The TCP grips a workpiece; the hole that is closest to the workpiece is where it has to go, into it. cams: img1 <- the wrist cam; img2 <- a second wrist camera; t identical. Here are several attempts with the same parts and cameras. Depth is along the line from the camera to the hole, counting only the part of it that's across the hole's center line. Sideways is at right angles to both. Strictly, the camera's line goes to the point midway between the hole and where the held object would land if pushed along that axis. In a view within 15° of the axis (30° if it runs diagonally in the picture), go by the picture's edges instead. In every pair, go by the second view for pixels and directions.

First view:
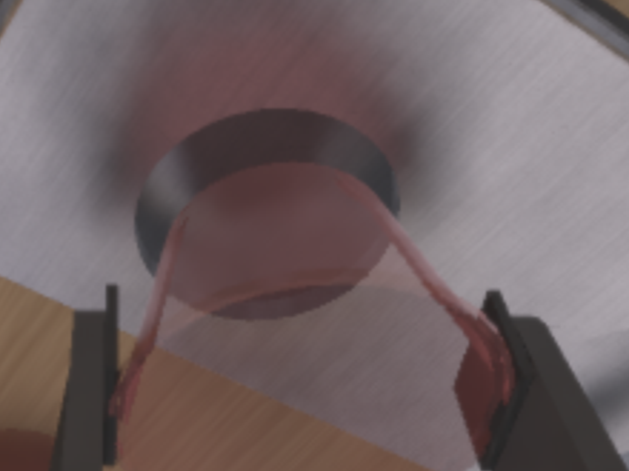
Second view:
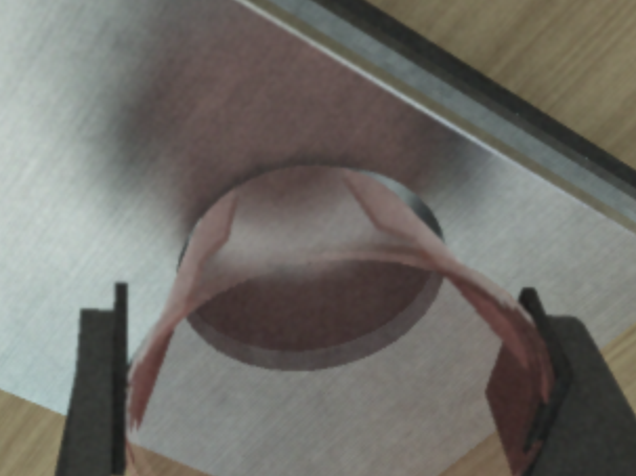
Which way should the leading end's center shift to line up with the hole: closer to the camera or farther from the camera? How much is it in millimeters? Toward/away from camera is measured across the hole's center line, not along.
5 mm farther
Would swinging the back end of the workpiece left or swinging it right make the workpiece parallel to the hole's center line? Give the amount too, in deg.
0 degrees
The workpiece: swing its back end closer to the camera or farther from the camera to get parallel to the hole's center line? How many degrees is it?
4 degrees farther

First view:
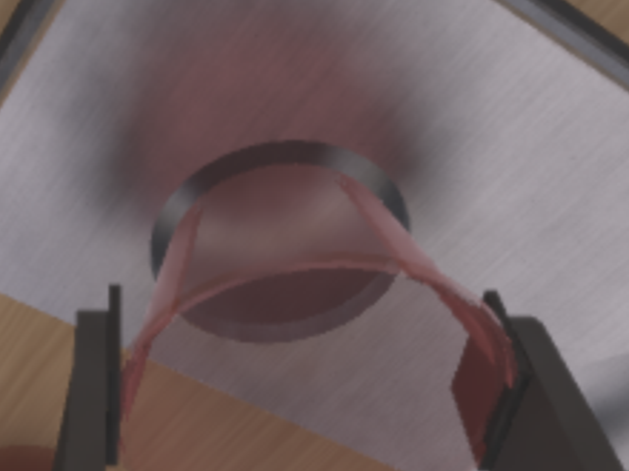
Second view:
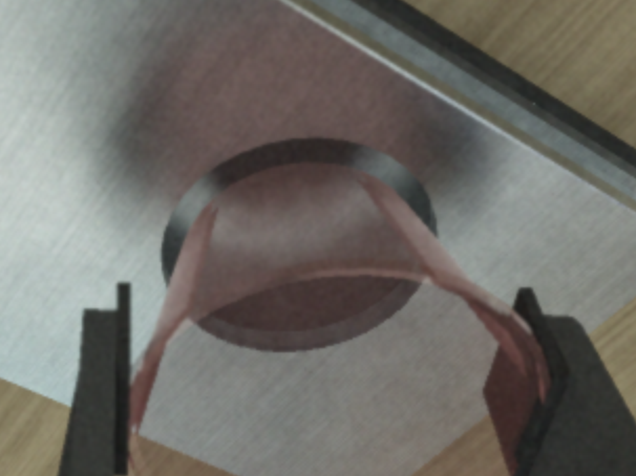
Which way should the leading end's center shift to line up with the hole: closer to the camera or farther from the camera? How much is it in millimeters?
0 mm
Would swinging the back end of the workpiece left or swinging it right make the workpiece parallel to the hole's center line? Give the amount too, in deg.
0 degrees
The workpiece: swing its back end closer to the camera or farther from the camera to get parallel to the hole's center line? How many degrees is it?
0 degrees

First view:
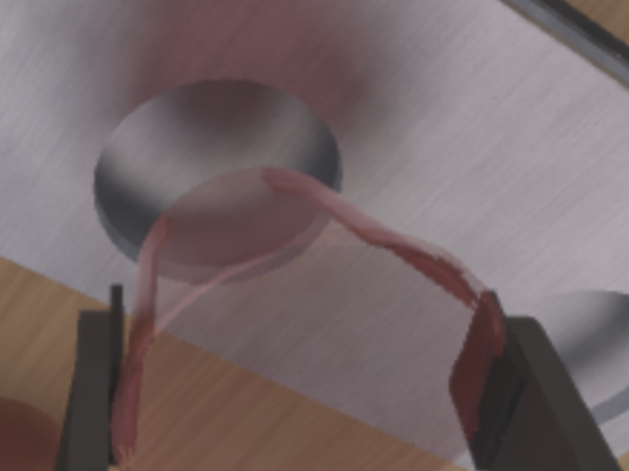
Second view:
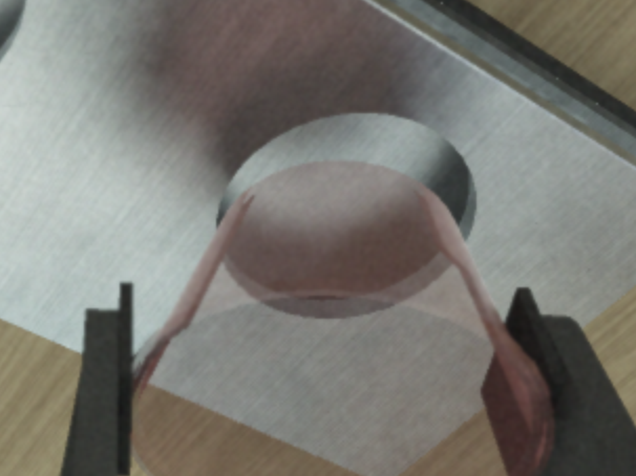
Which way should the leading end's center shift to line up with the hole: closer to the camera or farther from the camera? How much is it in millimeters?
6 mm farther
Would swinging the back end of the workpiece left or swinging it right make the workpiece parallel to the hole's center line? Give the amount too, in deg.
10 degrees right
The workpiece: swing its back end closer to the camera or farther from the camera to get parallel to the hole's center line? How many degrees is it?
2 degrees closer

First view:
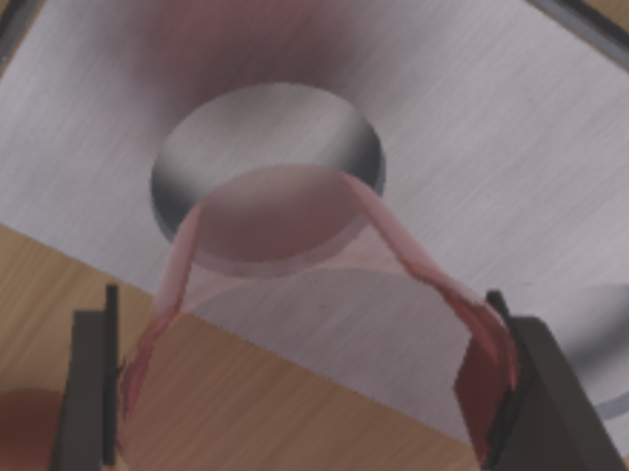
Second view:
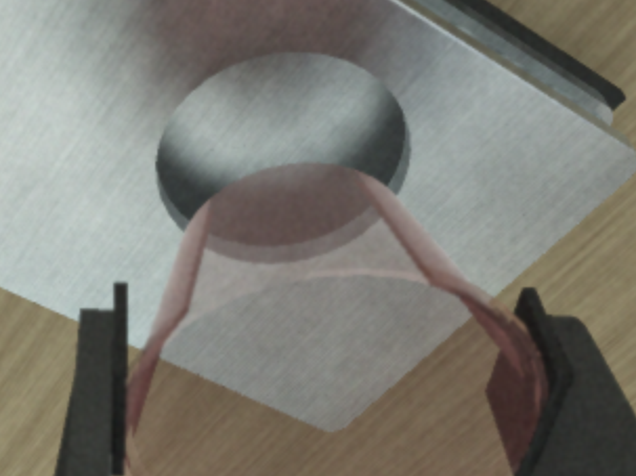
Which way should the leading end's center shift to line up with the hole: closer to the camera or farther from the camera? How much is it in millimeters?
2 mm closer
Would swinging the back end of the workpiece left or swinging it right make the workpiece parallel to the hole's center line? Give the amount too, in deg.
0 degrees
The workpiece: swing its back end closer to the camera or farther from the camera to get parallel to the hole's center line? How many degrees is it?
0 degrees

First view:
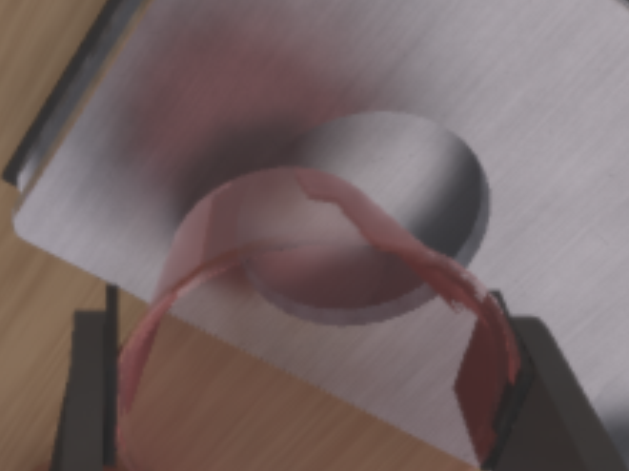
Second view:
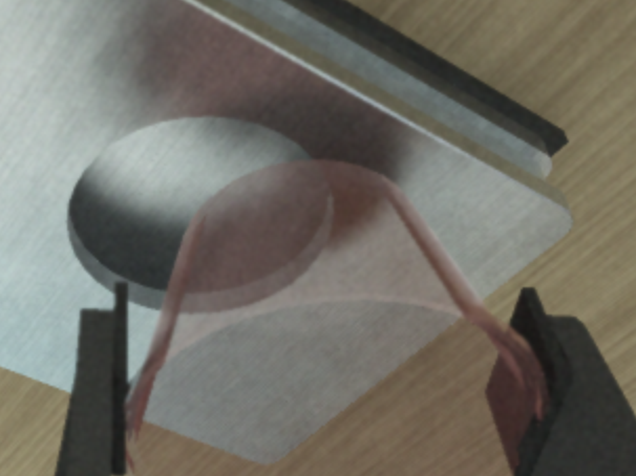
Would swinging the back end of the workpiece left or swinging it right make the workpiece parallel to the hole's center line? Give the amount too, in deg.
0 degrees
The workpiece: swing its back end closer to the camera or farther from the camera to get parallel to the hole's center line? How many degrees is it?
0 degrees

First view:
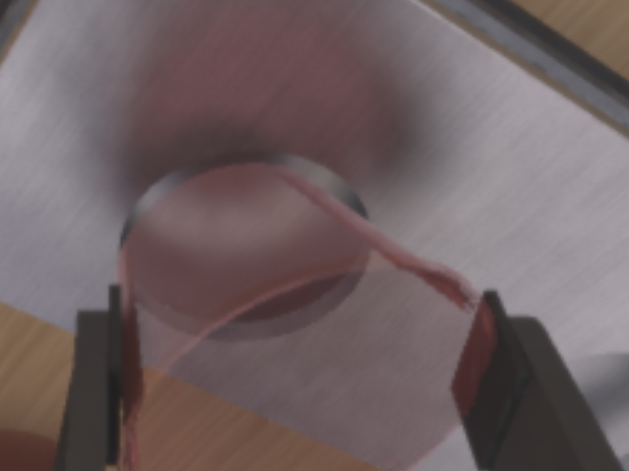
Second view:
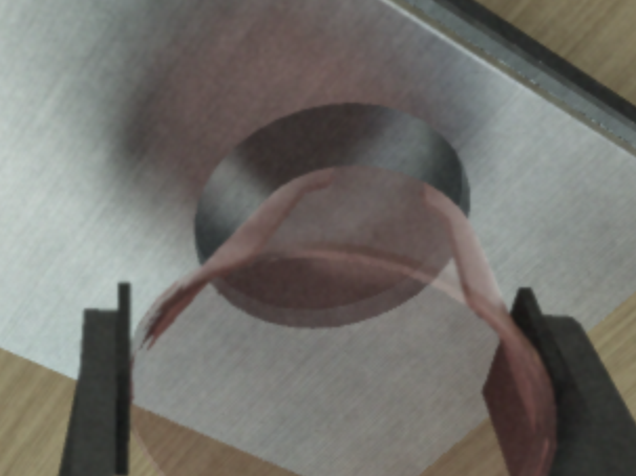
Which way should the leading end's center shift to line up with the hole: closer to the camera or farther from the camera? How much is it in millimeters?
6 mm closer
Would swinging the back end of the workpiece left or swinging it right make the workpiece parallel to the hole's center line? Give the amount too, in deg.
16 degrees right
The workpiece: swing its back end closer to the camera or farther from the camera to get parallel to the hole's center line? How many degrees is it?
6 degrees farther
